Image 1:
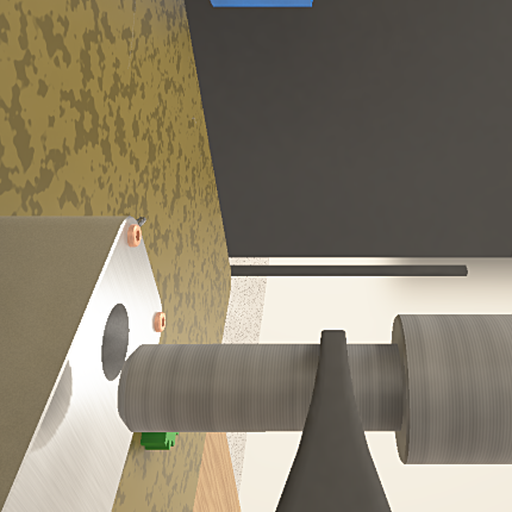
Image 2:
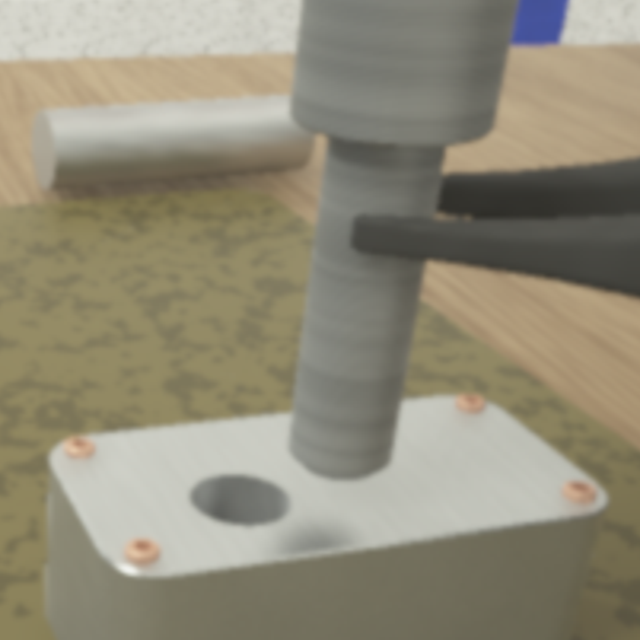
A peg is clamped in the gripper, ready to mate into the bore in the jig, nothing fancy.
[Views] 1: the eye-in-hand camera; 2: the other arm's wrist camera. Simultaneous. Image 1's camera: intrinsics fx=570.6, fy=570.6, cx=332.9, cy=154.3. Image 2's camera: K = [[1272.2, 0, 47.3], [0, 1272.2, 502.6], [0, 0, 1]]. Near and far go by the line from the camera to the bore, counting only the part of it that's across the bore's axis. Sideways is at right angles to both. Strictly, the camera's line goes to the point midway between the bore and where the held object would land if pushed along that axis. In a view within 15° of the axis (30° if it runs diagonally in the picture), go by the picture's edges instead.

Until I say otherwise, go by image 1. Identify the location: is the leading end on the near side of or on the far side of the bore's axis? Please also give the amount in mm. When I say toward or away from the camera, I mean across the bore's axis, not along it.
Near side, 10.9 mm
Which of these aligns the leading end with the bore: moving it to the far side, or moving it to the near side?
Far side
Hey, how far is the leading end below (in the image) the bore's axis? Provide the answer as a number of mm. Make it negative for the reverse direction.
8.5
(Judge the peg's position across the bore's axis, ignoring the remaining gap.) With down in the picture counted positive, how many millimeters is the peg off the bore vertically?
8.5 mm
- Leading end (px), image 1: (128,386)
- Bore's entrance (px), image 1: (116,341)
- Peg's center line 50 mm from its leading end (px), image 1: (393,386)
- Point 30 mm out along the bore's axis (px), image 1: (257,341)
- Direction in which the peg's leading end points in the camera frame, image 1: [-1.00, 0.00, 0.00]
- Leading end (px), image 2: (337,462)
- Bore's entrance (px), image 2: (240,499)
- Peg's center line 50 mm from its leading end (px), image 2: (388,127)
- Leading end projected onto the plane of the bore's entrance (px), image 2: (331,504)
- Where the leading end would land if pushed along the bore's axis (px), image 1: (89,386)
